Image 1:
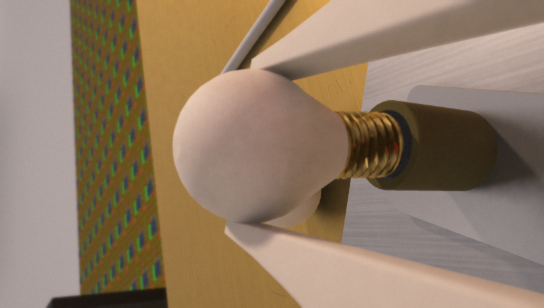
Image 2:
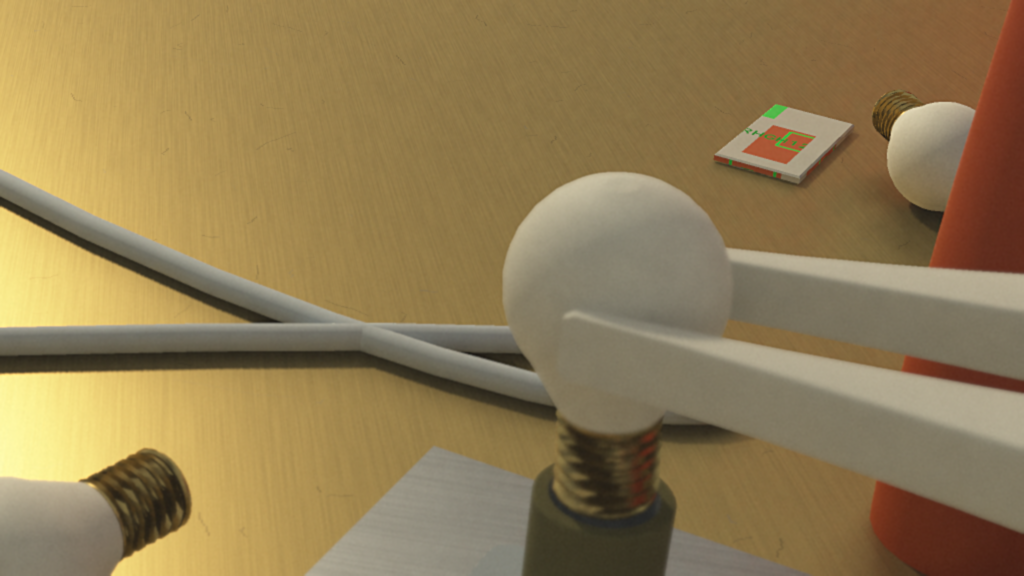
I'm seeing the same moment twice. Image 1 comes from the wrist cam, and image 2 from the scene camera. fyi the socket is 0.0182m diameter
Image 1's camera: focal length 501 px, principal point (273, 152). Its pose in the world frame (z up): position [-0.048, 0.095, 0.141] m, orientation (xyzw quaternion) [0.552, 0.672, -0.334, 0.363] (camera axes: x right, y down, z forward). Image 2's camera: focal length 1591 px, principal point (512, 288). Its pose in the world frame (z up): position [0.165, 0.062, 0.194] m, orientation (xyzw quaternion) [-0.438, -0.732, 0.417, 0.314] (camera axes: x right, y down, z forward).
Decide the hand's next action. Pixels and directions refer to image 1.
Swing the grasped light bulb's tail end 4 degrees up in the image and 3 degrees towards the camera, pivoting on its leading end. Then push it straight in.
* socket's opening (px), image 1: (385, 145)
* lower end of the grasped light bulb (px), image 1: (383, 144)
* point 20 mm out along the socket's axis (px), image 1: (323, 140)
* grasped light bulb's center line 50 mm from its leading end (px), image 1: (196, 146)
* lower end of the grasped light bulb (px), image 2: (605, 490)
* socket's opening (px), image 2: (604, 494)
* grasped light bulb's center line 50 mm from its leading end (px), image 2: (621, 211)
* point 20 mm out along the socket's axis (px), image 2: (620, 387)
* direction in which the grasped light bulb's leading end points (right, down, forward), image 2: [-0.02, 0.87, 0.50]
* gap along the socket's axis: 1 mm
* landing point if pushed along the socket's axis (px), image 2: (605, 494)
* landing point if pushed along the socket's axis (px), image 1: (385, 144)
